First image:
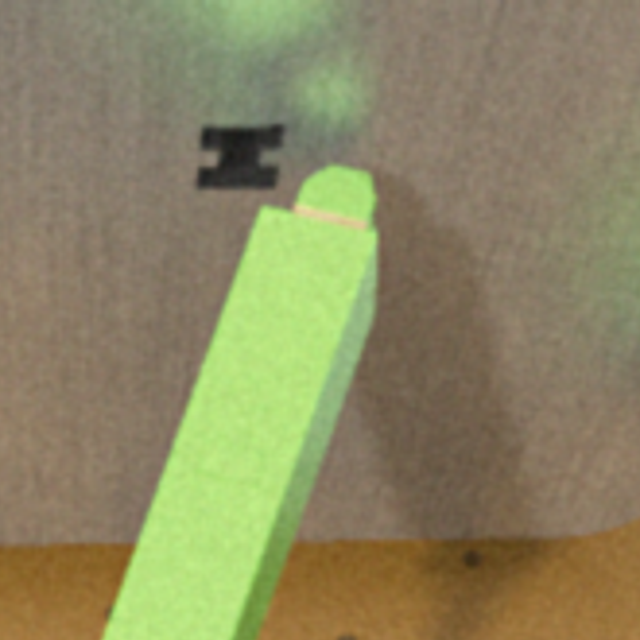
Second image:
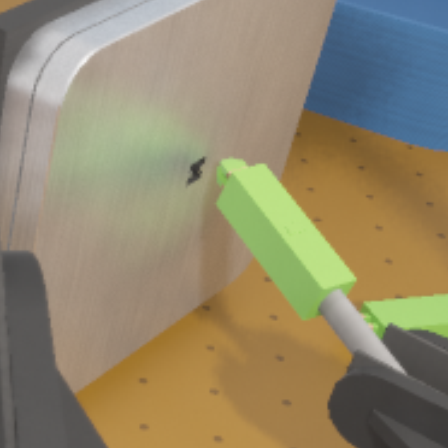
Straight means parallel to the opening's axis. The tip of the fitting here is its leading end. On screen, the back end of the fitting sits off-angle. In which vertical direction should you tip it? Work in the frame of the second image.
Up
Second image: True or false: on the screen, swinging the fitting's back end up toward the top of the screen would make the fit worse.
False
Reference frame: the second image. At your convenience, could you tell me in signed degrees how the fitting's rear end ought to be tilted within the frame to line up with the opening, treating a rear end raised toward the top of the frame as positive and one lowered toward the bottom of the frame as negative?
+24°
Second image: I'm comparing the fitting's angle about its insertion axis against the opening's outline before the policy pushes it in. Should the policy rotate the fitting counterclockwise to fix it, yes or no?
No.
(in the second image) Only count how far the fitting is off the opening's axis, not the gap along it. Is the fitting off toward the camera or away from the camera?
away from the camera
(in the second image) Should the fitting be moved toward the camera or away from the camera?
toward the camera
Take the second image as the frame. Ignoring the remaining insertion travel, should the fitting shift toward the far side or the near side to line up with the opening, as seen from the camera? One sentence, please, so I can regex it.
It should shift toward the near side.
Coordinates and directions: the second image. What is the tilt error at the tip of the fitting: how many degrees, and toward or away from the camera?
10° away from the camera
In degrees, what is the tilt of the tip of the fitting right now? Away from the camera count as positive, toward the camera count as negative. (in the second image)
+10°
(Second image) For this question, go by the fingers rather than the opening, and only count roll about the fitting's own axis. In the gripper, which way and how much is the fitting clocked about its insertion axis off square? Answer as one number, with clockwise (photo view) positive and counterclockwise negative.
-11°
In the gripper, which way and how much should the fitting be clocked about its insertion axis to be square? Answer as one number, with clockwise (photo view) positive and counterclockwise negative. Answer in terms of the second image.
11°
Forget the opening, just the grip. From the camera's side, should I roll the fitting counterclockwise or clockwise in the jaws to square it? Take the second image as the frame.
clockwise
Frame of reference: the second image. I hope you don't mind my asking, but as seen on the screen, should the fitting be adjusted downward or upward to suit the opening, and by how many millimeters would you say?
Downward, 4.0 mm
